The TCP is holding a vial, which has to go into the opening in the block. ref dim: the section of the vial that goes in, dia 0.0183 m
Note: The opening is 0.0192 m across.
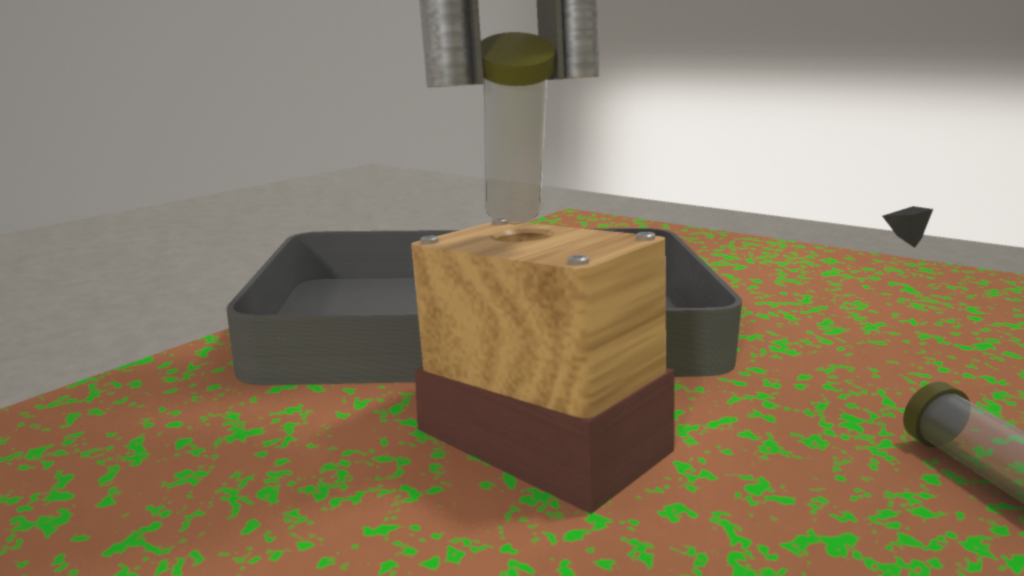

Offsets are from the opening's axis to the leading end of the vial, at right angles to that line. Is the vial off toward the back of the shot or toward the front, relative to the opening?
Toward the front
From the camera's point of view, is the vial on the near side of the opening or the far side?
The near side.
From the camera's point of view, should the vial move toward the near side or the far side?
Toward the far side.
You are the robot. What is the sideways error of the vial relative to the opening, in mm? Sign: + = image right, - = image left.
-2.7 mm
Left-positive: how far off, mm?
2.7 mm
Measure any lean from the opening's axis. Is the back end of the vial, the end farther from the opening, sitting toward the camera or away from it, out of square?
Toward the camera
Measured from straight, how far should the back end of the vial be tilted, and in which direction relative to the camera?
27°, away from the camera
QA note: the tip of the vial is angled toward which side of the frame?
Left
